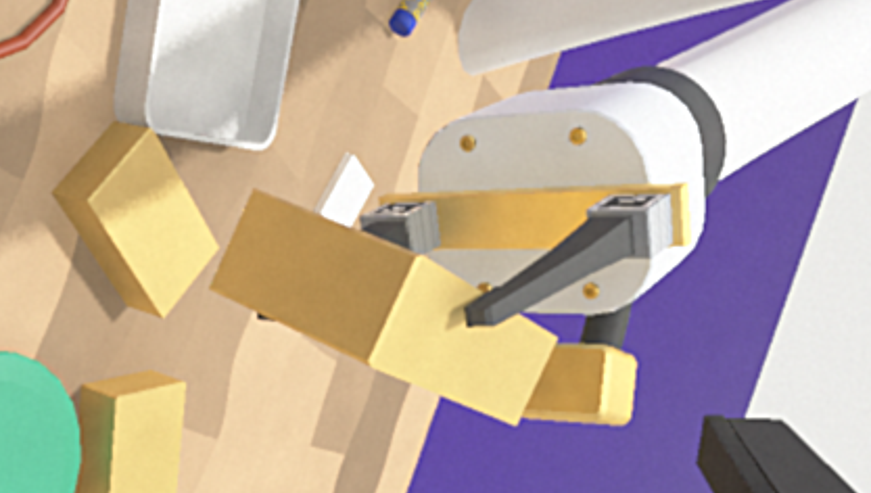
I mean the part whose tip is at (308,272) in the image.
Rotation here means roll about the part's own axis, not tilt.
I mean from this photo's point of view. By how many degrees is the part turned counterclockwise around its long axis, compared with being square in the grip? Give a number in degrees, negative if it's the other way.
-19
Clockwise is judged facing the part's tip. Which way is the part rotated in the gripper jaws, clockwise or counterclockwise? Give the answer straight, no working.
Clockwise
